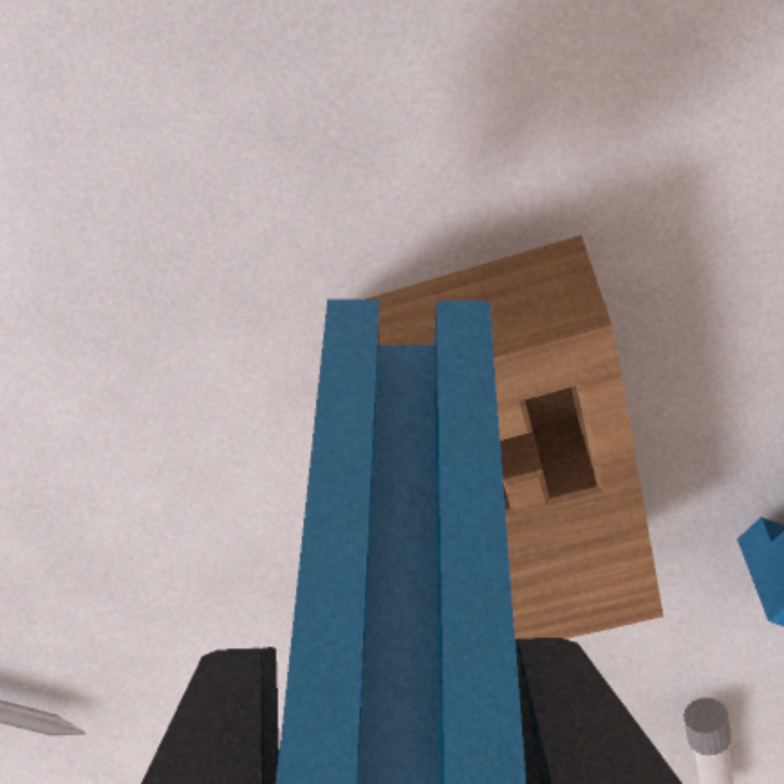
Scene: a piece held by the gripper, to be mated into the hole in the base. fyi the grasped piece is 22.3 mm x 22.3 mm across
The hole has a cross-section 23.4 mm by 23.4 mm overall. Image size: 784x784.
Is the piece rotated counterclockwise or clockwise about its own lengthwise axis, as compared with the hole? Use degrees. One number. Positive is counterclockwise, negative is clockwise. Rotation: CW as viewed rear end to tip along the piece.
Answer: -17

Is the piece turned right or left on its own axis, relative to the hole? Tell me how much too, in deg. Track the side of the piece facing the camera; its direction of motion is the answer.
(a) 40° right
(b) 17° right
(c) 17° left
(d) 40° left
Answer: b

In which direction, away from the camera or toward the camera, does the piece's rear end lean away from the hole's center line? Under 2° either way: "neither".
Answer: toward

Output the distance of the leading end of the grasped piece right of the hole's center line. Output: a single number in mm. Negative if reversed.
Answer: -14.1

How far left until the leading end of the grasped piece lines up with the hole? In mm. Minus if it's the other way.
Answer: -14.1

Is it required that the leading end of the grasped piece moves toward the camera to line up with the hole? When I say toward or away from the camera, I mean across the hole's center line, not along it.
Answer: no

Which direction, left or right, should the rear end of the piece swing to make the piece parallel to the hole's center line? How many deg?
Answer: right, 5°

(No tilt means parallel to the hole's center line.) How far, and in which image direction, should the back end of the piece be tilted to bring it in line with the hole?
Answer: 5° to the right

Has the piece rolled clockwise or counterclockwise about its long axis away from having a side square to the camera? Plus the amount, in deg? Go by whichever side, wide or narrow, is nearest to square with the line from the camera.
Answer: clockwise, 1°
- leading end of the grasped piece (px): (405, 368)
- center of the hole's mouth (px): (518, 459)
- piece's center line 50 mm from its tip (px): (400, 609)
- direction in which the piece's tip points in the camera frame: [0.08, -0.67, 0.73]
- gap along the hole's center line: 10.6 mm
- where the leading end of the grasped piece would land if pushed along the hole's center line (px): (398, 323)
